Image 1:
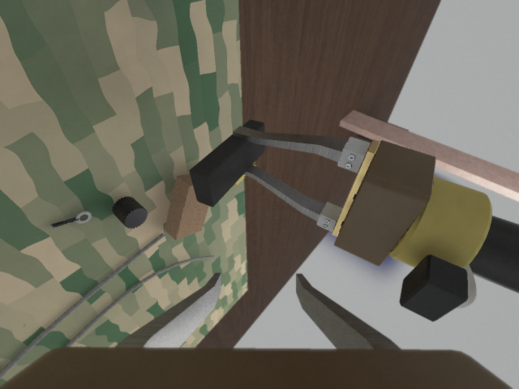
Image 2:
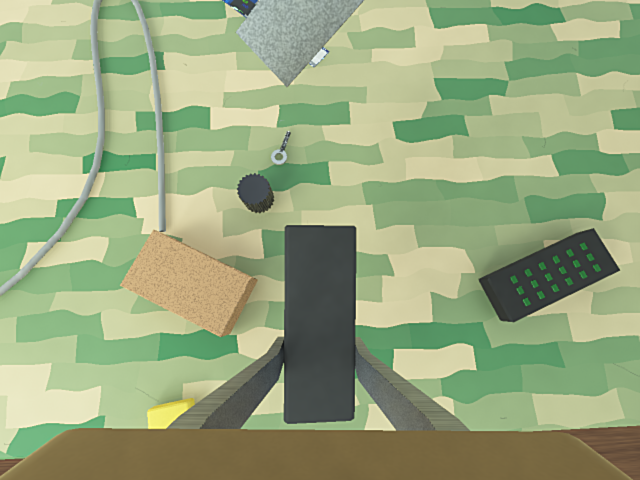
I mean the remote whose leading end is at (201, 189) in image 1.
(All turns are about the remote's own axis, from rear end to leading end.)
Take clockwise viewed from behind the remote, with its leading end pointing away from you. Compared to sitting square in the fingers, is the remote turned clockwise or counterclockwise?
clockwise
